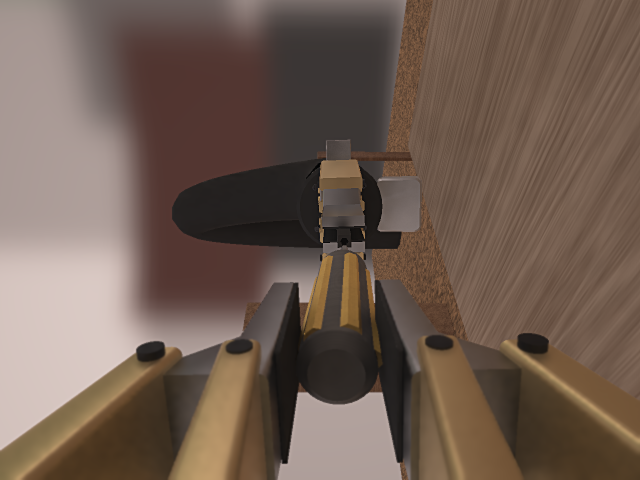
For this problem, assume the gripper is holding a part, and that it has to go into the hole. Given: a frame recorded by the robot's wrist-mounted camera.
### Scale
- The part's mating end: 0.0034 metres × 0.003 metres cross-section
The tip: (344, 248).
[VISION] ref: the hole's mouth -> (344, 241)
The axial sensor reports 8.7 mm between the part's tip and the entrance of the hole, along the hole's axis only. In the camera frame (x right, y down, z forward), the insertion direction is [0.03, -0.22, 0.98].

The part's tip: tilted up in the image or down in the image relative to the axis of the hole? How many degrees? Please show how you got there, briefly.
Tip at (344, 248)
50 mm back along its center line: (342, 282)
If it were straight, that would be at (348, 280)
The difference has a component of 2.9 px down in the image
At about 2.59 px/mm, that's 2.9 / 2.59 = 1.1 mm
Its tail end leans asin(1.1 / 50) = 1° that way, so its tip points up in the image
Final answer: 1° up
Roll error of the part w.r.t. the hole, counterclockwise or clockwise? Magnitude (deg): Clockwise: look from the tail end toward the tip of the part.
Can't tell exactly from this view: somewhere between 6° clockwise and 29° counterclockwise. I'd look again from closer, or from another side.
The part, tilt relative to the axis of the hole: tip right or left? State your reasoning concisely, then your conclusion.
Tip at (344, 248)
50 mm back along its center line: (342, 282)
If it were straight, that would be at (348, 280)
The difference has a component of 6.2 px left
At about 2.72 px/mm, that's 6.2 / 2.72 = 2.3 mm
Its tail end leans asin(2.3 / 50) = 3° that way, so its tip points right
Final answer: right
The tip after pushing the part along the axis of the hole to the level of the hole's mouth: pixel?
(344, 244)
